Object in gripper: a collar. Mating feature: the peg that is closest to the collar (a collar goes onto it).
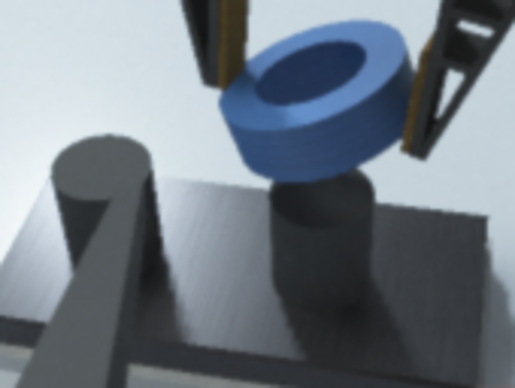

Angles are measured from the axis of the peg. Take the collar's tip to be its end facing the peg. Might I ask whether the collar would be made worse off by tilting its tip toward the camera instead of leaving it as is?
Yes
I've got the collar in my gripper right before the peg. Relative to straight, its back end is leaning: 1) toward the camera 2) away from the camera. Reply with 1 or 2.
2
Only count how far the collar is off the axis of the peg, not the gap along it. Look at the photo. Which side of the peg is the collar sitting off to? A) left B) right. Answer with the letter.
B
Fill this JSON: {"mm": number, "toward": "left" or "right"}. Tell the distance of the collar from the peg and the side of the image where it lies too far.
{"mm": 1, "toward": "right"}
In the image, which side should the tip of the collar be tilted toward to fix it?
Left
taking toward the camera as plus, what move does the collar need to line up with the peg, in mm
+3 mm
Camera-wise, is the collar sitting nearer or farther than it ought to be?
farther
